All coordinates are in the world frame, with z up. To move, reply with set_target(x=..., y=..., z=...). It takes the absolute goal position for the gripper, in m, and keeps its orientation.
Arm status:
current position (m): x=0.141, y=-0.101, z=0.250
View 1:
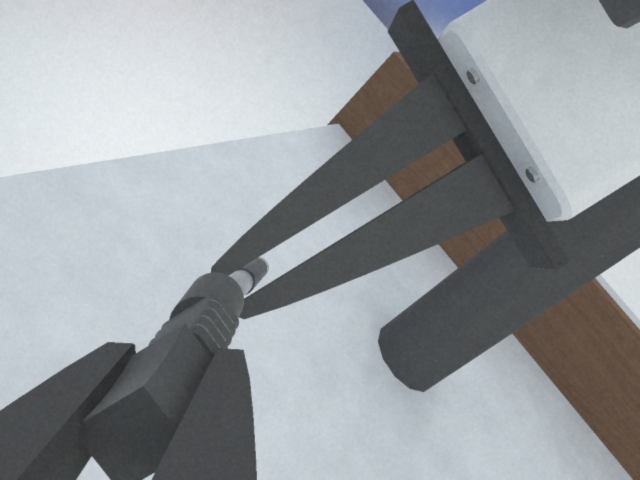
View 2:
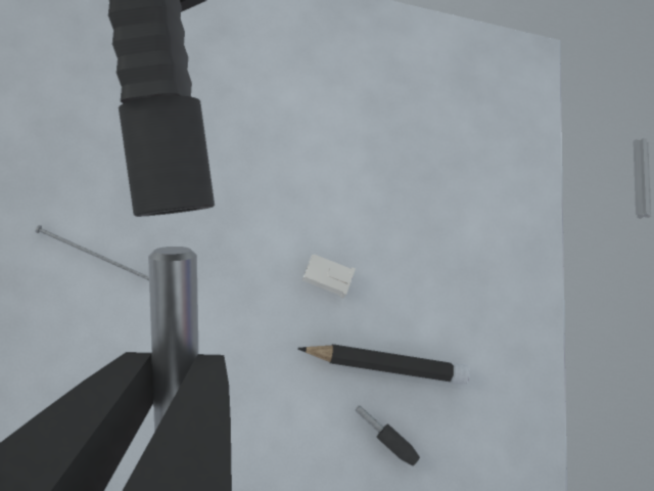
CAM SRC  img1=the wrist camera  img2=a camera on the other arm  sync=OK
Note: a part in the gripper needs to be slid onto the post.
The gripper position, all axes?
x=0.141, y=-0.101, z=0.250
